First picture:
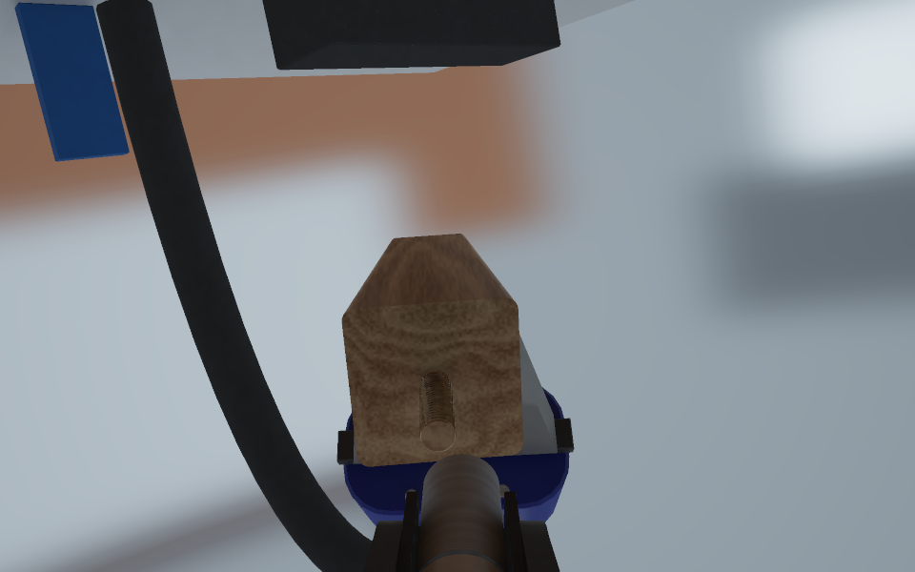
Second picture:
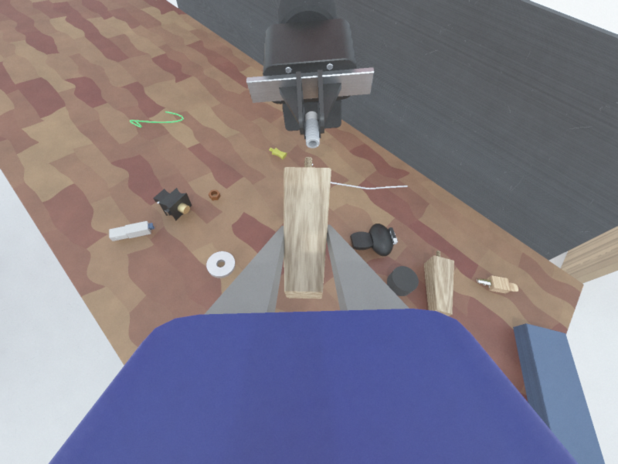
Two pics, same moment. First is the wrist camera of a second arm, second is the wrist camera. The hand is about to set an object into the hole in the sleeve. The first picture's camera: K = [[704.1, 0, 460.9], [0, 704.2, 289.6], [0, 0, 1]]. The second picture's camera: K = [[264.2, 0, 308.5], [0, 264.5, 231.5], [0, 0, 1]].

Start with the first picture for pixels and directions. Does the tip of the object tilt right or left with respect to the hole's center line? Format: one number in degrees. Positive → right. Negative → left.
3
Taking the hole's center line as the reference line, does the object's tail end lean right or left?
left
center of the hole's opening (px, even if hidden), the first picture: (461, 486)
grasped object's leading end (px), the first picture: (438, 436)
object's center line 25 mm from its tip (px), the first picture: (435, 374)
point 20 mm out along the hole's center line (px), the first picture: (461, 420)
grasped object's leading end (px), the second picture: (308, 159)
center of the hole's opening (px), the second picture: (312, 143)
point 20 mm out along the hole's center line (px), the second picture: (313, 164)
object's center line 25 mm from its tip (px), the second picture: (307, 186)
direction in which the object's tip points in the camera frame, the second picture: [0.03, -0.91, 0.40]
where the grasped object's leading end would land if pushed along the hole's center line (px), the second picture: (307, 143)
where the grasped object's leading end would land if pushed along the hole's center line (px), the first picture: (434, 487)
